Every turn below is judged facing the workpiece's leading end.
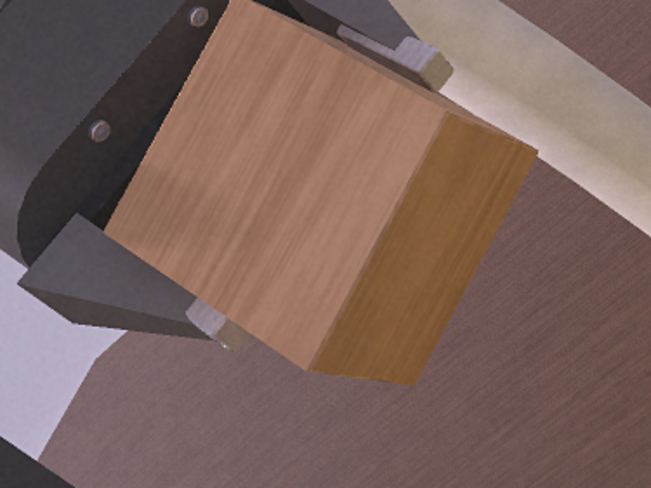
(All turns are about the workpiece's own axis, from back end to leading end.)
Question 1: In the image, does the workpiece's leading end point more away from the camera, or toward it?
toward

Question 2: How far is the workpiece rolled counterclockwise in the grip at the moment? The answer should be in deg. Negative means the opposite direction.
17
